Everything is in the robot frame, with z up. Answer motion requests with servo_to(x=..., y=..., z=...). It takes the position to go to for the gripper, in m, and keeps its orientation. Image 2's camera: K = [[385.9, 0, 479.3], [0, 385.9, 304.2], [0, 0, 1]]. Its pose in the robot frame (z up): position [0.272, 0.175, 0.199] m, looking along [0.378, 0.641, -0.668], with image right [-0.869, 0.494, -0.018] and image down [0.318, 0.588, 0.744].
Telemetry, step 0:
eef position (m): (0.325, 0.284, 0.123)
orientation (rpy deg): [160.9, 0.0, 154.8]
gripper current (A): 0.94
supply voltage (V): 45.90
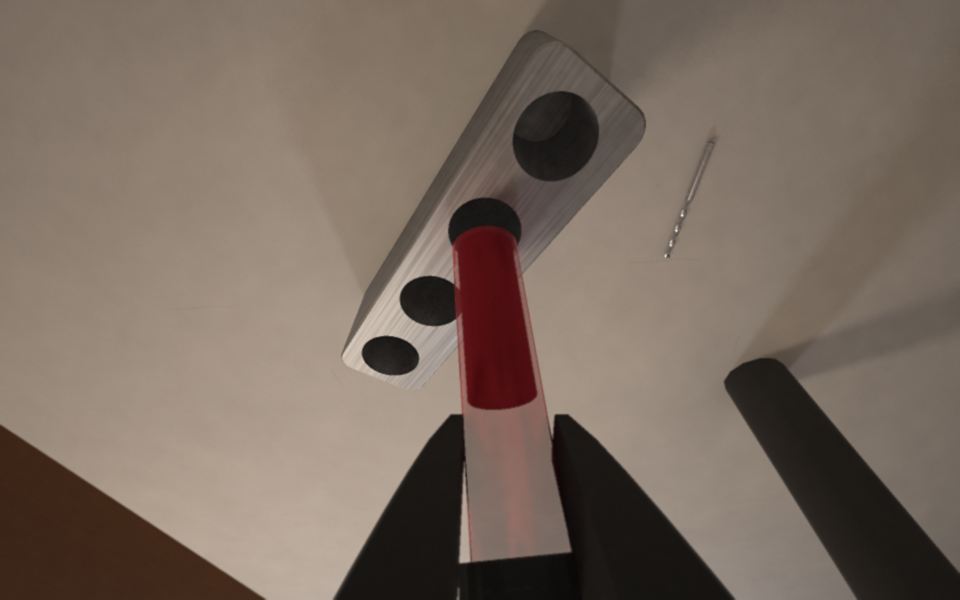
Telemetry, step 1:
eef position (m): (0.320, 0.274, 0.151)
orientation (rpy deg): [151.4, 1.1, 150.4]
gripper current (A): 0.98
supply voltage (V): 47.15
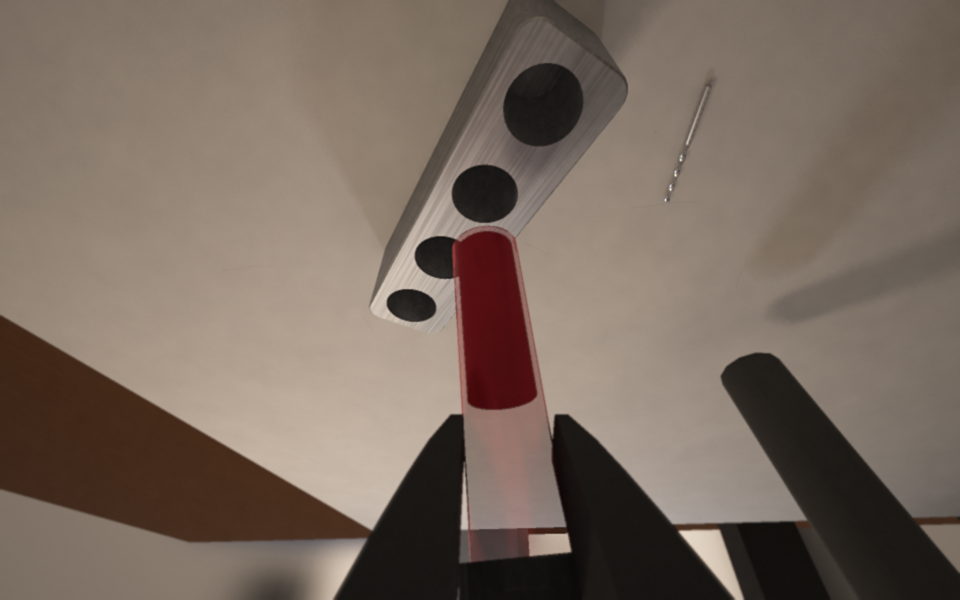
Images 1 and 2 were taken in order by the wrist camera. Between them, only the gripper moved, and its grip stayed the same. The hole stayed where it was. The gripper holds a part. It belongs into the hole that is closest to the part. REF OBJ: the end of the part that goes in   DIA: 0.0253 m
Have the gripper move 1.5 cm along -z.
servo_to(x=0.320, y=0.274, z=0.136)
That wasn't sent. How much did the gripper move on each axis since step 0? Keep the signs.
(-0.005, -0.010, 0.028)
